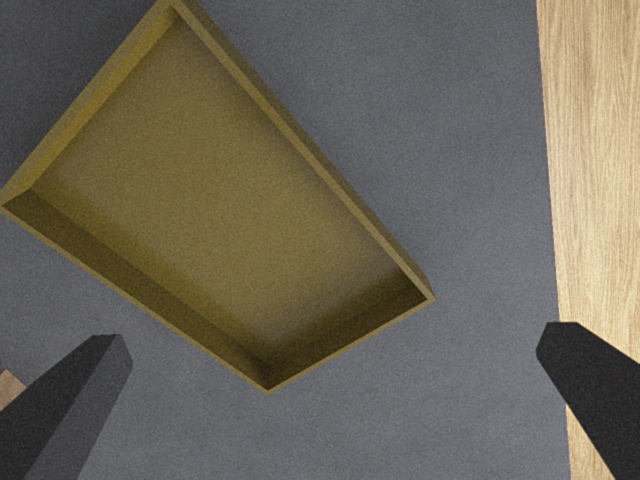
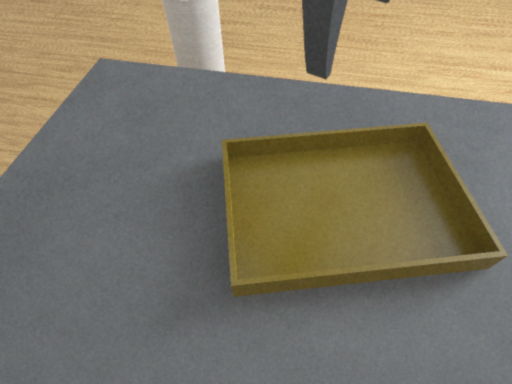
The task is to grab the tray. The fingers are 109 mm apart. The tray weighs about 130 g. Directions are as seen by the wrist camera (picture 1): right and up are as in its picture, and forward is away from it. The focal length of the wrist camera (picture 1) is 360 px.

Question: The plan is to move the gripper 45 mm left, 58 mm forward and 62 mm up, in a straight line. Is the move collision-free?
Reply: Yes.
